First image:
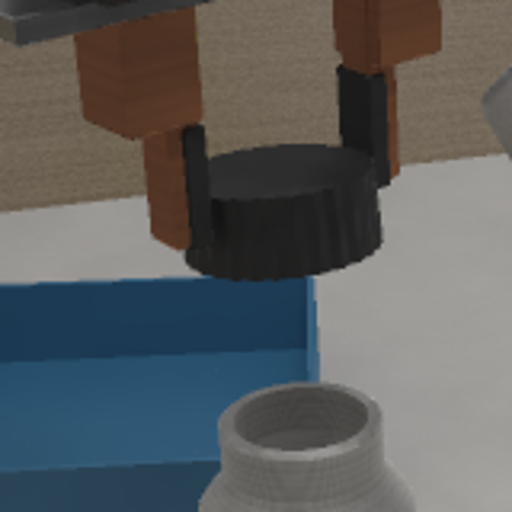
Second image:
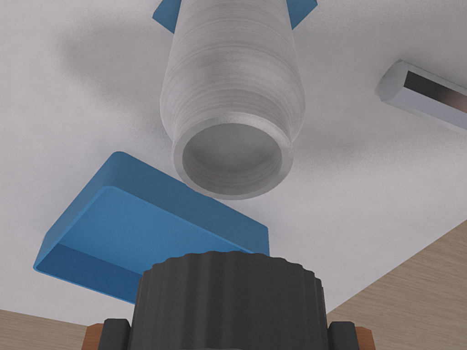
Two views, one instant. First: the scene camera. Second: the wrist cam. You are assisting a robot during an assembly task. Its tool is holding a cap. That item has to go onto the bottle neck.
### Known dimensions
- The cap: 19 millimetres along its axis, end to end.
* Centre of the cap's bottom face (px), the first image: (284, 249)
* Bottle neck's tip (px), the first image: (301, 418)
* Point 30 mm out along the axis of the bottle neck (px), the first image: (293, 303)
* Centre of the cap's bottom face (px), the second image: (230, 291)
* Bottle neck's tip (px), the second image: (232, 162)
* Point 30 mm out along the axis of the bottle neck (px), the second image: (231, 242)
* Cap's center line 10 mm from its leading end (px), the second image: (229, 333)
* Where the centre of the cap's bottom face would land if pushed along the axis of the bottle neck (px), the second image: (232, 166)
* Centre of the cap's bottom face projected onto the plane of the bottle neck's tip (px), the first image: (296, 415)
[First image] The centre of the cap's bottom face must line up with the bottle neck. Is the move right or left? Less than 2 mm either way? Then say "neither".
neither
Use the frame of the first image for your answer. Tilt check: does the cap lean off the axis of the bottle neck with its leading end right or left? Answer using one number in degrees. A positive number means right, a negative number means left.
3
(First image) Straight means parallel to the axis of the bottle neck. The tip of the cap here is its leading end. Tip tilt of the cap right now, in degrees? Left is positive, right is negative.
-3°
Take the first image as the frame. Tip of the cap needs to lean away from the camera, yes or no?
Yes
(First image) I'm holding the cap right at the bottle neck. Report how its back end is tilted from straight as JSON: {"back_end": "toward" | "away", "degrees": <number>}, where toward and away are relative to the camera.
{"back_end": "away", "degrees": 6}
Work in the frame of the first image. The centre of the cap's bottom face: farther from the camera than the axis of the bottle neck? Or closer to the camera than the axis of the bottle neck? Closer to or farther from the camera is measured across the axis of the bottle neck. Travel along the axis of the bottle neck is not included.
Farther
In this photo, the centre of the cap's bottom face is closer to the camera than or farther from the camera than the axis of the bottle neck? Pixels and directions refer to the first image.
Farther
